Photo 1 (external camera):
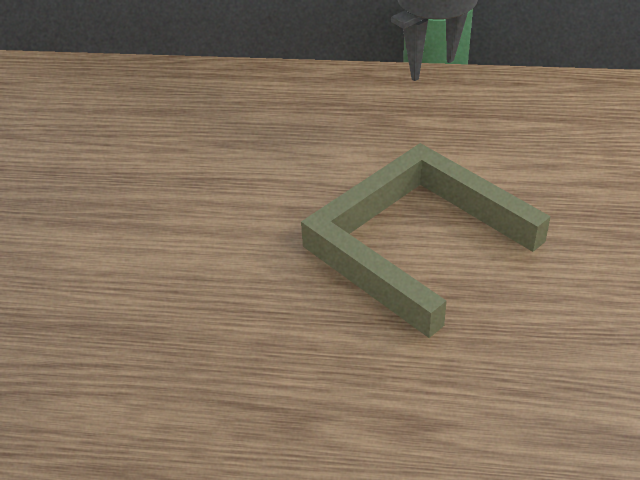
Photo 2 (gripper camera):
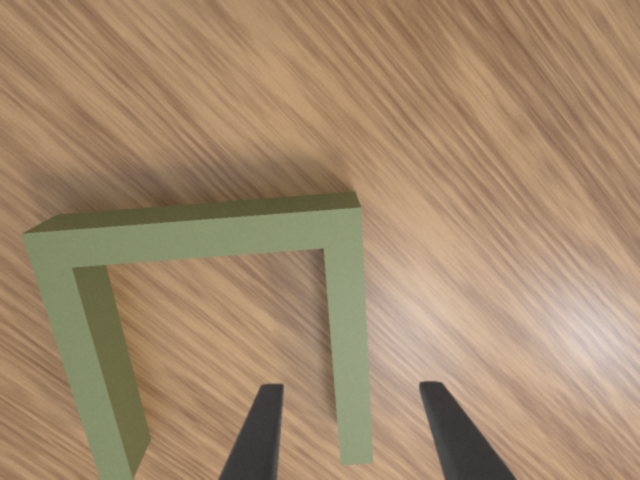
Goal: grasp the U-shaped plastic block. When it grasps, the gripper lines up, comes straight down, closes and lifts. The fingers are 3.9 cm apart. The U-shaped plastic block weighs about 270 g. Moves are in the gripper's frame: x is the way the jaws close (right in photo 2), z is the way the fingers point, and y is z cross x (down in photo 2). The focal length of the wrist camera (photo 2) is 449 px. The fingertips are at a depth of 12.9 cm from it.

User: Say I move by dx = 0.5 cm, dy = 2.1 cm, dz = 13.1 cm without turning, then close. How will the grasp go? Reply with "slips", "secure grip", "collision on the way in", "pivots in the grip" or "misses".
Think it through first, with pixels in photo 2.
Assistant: Open fingertips: [307, 271] and [374, 270]
Their height above the table: 0.7 cm
Way in: clear.
The fingers overlap it by 2.6 cm from their tips.
Width at the pads: 1.9 cm
Once gripped, the pads press on it head-on.
Weight: about 270 g
Center of mass: [216, 313], 7.8 cm horizontally from the middle of where it's gripped
The pads can hold that.
Answer: secure grip
